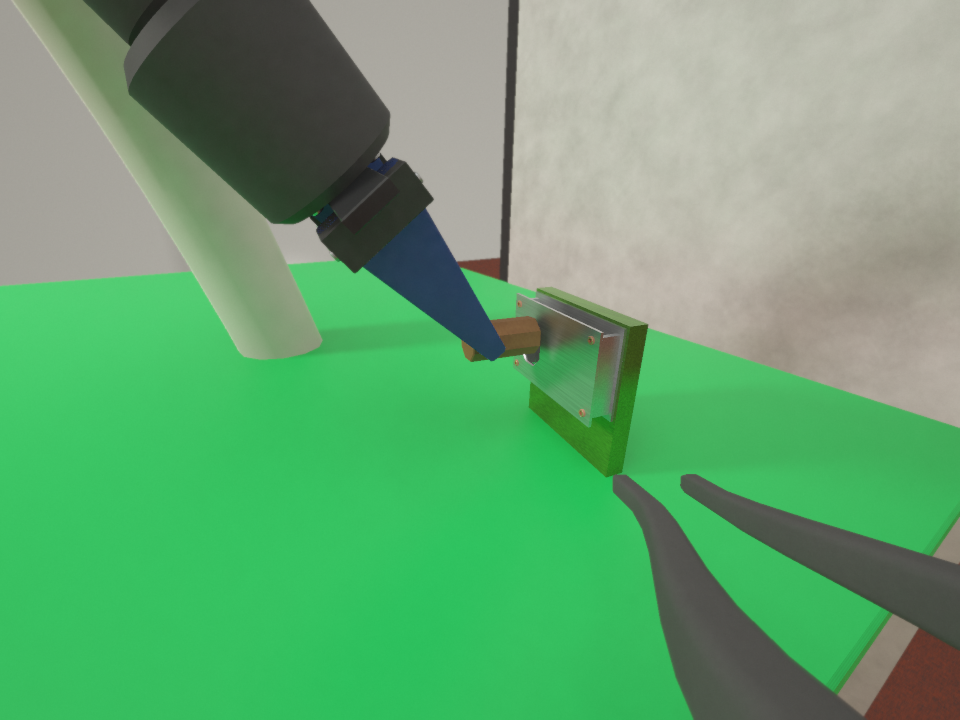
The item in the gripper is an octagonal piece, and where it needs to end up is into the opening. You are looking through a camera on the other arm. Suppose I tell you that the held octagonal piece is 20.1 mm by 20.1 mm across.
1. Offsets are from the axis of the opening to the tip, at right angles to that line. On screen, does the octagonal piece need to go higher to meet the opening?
No

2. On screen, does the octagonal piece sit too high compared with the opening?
Yes

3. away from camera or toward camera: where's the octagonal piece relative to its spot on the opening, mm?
toward camera, 10 mm

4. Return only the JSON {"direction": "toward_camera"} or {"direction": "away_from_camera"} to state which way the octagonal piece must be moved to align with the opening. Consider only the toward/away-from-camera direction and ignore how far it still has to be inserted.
{"direction": "away_from_camera"}
